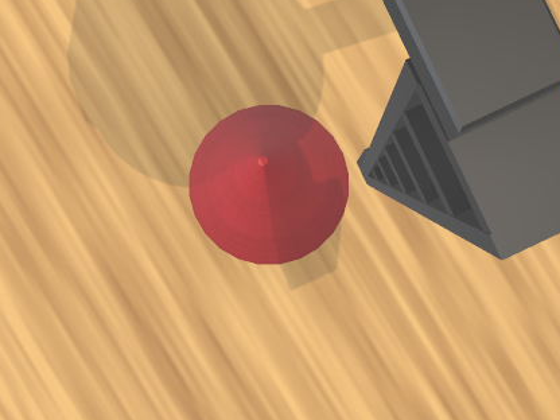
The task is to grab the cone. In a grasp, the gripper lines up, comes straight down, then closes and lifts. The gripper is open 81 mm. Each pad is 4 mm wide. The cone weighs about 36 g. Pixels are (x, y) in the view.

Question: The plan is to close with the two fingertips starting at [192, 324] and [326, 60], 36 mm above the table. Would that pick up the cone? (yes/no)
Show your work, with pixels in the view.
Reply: Way in: clear.
The fingers overlap it by 21 mm from their tips.
Width at the pads: 19 mm
Once gripped, the pads press on it about 25° from head-on.
Weight: about 36 g
Center of mass: [267, 179], 1 mm horizontally from the middle of where it's gripped
The pads can hold that.
Answer: yes
